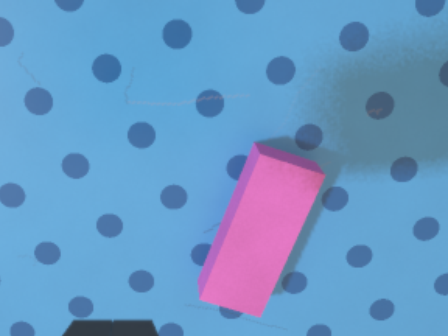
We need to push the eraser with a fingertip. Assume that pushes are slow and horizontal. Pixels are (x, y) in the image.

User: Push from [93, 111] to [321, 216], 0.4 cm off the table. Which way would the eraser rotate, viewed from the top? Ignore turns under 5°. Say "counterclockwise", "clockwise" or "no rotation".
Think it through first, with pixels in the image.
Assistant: In the image, it goes mostly right.
The center of mass is at [257, 231].
The push's line passes above the center of mass.
Pushing right, above the center of mass, turns it clockwise.
Answer: clockwise
